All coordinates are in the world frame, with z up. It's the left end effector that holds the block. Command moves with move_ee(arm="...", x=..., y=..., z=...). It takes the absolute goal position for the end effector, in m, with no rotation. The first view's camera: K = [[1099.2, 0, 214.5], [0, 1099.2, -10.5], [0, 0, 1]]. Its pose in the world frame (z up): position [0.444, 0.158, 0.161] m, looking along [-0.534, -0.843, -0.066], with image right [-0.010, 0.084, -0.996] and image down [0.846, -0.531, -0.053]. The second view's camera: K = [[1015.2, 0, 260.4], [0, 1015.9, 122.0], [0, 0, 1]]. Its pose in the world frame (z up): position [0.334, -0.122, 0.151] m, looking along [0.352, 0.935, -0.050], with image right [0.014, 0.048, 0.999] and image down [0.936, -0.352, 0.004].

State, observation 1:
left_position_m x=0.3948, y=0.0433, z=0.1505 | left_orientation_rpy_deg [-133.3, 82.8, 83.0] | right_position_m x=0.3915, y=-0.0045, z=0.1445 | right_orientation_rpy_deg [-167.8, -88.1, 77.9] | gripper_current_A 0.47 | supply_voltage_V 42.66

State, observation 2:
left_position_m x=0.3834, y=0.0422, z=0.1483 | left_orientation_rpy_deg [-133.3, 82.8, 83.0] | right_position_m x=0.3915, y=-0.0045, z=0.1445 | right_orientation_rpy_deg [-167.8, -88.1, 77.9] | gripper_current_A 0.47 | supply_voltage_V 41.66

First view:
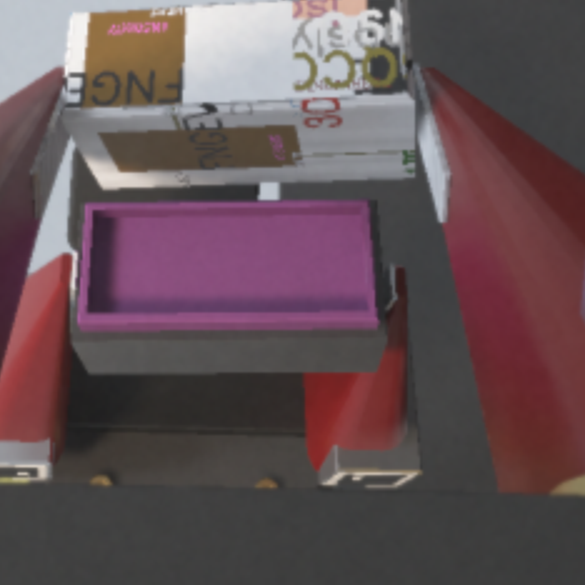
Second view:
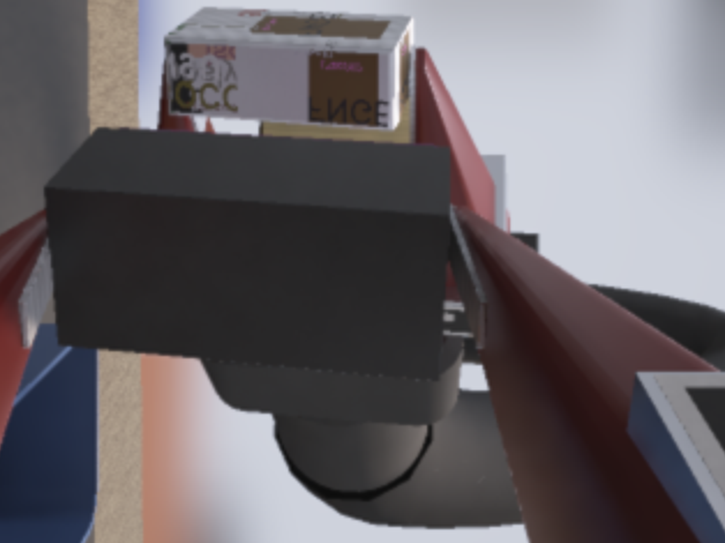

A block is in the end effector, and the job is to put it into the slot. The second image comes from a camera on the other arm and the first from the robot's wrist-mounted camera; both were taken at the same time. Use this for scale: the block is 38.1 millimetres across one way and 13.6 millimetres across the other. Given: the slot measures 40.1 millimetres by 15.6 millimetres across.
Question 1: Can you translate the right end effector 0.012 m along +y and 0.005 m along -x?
move_ee(arm="right", x=0.3865, y=0.0075, z=0.1445)
